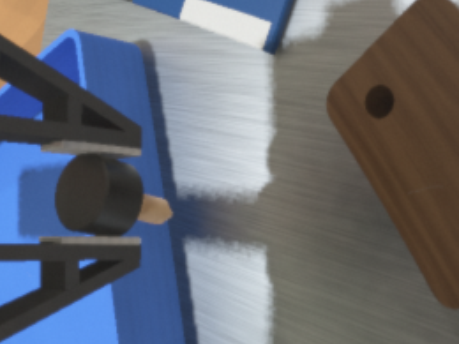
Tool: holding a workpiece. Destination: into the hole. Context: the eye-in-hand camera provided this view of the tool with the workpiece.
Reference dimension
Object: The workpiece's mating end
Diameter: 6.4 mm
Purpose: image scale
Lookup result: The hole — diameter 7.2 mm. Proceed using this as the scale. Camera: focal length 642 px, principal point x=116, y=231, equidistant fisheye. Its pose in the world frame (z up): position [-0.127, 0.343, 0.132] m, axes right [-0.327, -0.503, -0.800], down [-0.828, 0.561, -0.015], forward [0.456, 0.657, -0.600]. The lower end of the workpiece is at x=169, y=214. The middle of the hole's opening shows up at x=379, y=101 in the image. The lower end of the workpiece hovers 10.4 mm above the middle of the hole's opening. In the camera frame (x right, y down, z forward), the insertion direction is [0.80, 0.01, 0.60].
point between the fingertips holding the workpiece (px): x=128, y=197
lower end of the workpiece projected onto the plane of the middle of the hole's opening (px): x=199, y=215
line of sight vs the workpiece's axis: 42.5°
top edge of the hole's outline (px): x=381, y=84
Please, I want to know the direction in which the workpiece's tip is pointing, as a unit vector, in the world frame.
[-0.04, 0.18, -0.98]
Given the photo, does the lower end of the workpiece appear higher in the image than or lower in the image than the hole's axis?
lower
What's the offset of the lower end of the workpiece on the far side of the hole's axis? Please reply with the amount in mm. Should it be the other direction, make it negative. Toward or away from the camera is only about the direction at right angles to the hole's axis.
49.1
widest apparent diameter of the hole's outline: 34 px
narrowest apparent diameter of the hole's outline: 29 px
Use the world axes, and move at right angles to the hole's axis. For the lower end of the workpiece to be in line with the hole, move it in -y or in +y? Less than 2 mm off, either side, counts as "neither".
-y
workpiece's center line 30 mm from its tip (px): x=79, y=191
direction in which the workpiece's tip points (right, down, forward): [0.71, 0.15, 0.69]
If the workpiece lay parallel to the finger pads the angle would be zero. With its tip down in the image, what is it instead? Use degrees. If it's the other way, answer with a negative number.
7.8
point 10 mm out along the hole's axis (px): x=354, y=93
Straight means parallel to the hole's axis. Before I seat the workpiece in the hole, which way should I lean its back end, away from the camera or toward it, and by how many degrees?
Away from the camera, by 5.5 degrees.
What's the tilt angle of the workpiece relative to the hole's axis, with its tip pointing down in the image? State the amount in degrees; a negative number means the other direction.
8.9
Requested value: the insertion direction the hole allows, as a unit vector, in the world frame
[0.00, 0.00, -1.00]
